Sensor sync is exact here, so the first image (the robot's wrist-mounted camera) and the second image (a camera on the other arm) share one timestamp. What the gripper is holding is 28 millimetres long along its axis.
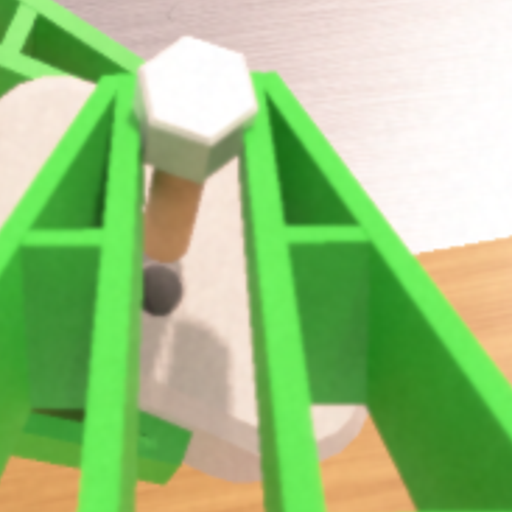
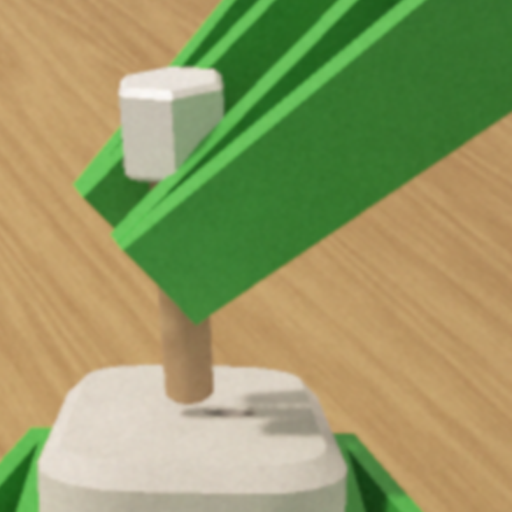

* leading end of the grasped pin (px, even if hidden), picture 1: [164, 242]
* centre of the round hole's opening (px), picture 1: [159, 289]
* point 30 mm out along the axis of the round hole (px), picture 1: [278, 197]
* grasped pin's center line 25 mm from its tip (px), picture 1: [193, 107]
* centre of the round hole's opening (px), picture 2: [229, 410]
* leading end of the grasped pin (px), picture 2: [189, 395]
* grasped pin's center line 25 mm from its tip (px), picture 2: [172, 119]
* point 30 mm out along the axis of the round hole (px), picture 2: [238, 68]
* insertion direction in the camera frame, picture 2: [-0.01, 0.97, 0.23]
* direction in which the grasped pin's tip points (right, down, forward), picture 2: [0.07, 0.89, 0.46]
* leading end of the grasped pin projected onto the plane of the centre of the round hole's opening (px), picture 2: [189, 413]
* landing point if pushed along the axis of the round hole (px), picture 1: [159, 246]
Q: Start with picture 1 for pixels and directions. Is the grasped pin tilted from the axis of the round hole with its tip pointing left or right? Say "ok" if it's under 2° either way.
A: right
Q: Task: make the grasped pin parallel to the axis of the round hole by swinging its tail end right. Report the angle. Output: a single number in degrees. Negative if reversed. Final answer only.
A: 11
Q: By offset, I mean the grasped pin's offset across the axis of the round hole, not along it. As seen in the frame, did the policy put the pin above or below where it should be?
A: Above
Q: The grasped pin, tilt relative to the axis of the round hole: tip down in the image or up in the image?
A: down
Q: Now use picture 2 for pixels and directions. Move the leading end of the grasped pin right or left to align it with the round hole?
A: right
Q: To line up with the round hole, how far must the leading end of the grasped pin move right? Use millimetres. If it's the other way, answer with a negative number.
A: 4
